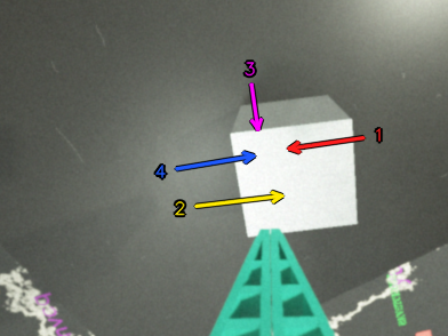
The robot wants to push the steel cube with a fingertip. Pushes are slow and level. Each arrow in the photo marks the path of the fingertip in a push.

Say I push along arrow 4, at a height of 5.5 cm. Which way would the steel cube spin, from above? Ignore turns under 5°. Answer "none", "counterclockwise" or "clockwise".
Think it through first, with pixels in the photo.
The push goes from [176, 168] to [253, 156].
In the photo, it goes mostly right.
The center of mass is at [292, 157]. Projected to the push's height, it's at [295, 173].
The push's line passes above the center of mass.
Pushing right, above the center of mass, turns it clockwise.
Answer: clockwise
